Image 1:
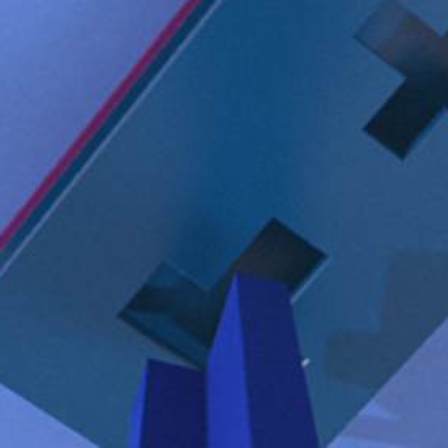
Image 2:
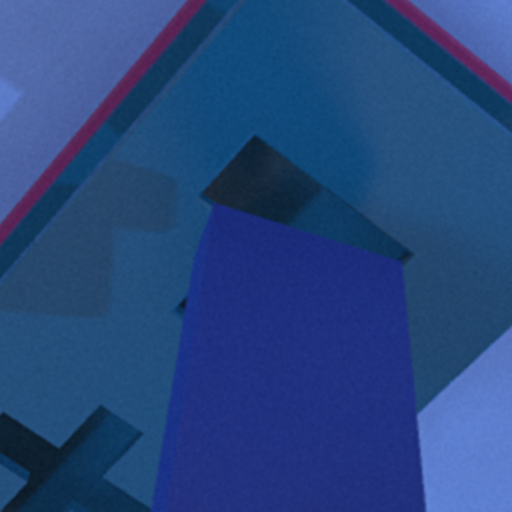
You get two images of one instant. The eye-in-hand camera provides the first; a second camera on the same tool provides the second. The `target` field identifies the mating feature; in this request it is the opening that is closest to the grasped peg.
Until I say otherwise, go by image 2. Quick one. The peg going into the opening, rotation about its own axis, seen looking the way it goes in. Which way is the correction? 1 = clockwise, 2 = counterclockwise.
1
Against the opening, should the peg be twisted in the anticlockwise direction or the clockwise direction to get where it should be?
clockwise
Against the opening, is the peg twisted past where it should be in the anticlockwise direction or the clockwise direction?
anticlockwise
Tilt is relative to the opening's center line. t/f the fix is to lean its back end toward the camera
true
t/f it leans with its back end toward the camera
false
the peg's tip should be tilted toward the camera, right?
no
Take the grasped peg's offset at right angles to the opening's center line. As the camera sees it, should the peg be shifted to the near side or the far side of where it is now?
the far side
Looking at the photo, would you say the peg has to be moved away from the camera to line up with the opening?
Yes
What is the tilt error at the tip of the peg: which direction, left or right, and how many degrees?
Right, 4°
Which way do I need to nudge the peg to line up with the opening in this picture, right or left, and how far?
Left, 1.1 mm
